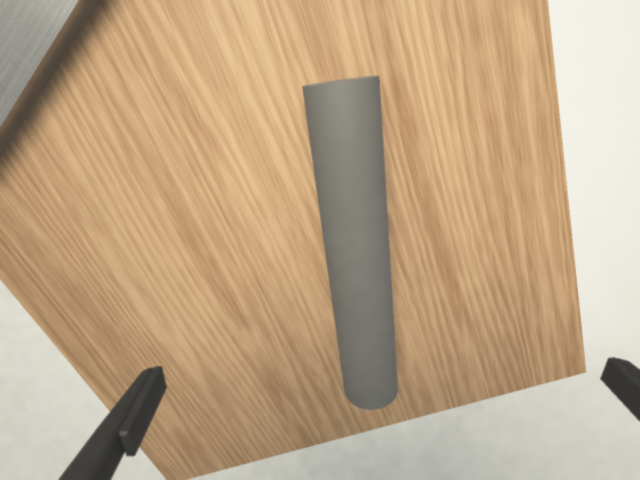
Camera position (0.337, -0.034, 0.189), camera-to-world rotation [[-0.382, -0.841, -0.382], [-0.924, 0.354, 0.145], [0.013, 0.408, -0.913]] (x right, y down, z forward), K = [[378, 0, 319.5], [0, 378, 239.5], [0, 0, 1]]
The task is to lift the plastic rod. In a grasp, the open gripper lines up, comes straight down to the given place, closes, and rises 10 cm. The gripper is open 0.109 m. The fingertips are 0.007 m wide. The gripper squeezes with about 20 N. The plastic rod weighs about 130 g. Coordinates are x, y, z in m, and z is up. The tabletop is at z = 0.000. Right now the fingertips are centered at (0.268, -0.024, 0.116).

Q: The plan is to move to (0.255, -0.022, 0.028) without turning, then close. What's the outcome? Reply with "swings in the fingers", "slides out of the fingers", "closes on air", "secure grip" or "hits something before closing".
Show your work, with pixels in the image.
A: Open fingertips: (244, 259) and (472, 255)
Their height above the table: 0.028 m
Way in: clear.
The fingers overlap it by 0.005 m from their tips.
They meet a corner or a slope.
That's too steep for friction to hold.
Answer: slides out of the fingers

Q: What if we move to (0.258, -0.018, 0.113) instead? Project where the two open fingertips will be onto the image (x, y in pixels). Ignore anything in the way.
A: (171, 398) and (574, 390)

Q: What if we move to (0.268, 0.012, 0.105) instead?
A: (73, 381) and (448, 373)

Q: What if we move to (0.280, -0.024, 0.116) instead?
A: (136, 338) and (597, 329)

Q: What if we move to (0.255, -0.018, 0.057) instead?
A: (223, 294) and (490, 289)
